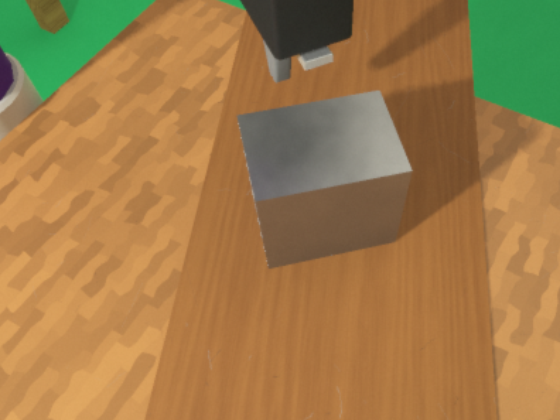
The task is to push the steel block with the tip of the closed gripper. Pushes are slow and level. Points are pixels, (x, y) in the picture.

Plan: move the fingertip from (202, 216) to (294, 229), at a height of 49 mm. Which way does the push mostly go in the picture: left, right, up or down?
right

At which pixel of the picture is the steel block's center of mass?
(321, 183)

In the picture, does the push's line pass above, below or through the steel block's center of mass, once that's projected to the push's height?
Below it

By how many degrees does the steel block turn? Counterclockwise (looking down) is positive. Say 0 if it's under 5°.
23
